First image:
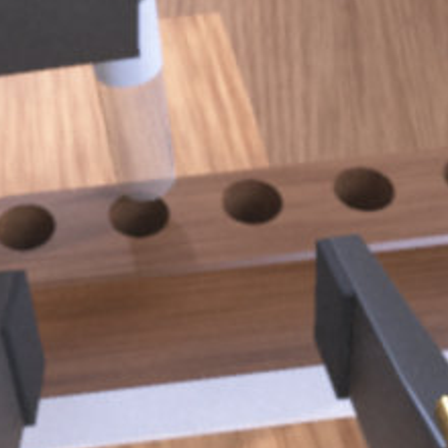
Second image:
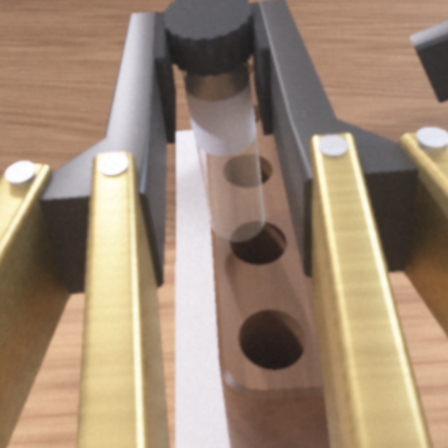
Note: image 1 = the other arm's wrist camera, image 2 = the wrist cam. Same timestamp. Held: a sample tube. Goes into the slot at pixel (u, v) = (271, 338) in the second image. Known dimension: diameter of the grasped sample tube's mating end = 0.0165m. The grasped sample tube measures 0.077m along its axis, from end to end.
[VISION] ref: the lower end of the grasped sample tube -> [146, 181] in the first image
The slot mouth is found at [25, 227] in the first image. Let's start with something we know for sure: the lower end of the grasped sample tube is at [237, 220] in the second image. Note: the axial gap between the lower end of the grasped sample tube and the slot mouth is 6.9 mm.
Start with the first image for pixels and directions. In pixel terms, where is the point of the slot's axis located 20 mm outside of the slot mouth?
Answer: [14, 176]
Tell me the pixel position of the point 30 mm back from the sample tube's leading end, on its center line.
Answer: [132, 93]
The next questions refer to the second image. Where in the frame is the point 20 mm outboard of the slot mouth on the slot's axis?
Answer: [269, 289]
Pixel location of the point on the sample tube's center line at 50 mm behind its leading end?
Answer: [219, 100]
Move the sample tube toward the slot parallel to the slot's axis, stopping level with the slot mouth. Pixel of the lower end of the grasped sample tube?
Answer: [239, 236]
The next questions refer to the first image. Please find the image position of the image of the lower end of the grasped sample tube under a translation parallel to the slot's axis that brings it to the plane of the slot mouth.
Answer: [146, 198]
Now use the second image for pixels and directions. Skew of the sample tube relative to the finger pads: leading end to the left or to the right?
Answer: right
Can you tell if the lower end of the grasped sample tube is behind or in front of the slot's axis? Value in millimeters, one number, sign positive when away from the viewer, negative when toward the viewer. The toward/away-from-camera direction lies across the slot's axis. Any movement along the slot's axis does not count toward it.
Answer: +35.0
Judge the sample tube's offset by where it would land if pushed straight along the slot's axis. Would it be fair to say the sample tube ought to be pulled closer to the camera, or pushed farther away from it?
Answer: pulled
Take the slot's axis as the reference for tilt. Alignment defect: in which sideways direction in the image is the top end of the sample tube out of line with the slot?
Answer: Left
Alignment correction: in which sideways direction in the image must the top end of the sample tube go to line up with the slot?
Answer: Right
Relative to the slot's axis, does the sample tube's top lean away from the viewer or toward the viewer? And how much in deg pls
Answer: toward, 6°
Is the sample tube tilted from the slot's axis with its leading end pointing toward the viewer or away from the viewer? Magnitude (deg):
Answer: away, 6°
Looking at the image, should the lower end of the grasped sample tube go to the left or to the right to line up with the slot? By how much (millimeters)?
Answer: right, 7.2 mm
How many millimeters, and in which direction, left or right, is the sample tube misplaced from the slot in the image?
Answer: 7.2 mm, left
